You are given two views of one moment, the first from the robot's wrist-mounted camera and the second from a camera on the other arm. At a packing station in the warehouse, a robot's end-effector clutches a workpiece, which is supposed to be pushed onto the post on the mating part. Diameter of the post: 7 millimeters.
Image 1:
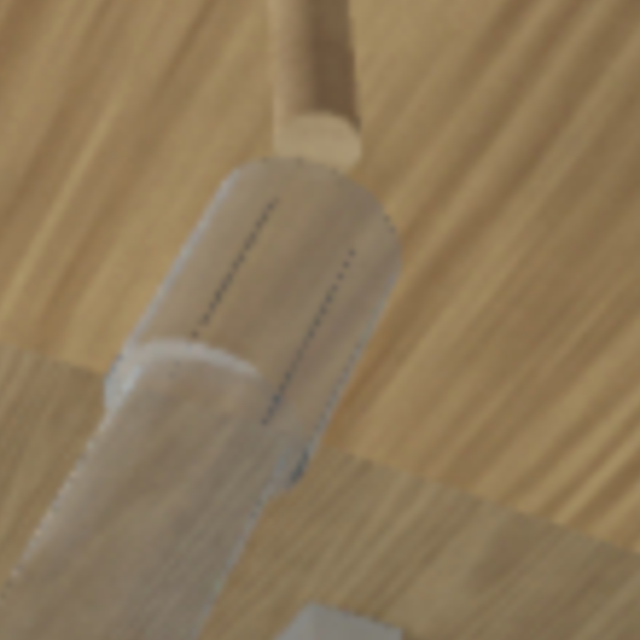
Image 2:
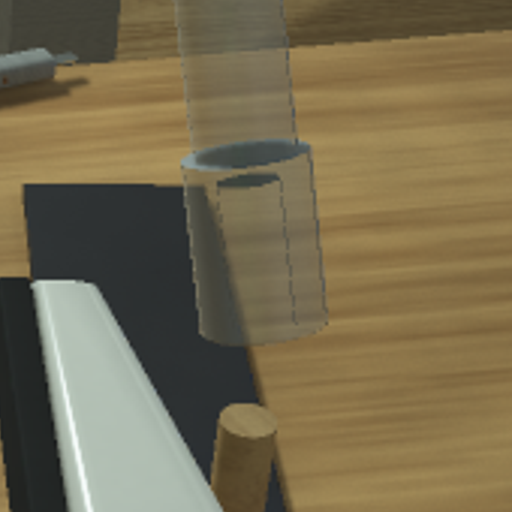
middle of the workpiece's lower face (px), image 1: (307, 235)
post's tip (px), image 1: (317, 146)
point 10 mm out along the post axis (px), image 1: (322, 231)
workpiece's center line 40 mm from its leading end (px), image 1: (95, 623)
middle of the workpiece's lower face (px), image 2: (264, 327)
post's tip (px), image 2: (248, 420)
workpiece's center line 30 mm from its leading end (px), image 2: (237, 81)
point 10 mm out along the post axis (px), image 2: (258, 353)
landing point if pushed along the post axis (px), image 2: (252, 410)
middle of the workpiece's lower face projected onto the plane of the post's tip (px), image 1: (302, 129)

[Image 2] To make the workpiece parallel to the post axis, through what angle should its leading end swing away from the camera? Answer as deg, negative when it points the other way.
+16.1

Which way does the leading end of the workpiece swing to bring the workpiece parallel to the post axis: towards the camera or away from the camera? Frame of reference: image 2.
away

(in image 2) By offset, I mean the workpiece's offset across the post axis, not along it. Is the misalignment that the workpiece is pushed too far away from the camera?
Yes

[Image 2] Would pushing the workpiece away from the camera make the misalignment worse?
Yes

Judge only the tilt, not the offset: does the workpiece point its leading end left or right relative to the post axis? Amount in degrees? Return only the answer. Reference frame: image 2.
right, 13.5°

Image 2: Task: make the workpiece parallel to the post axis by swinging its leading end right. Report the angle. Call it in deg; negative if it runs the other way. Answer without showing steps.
-13.5
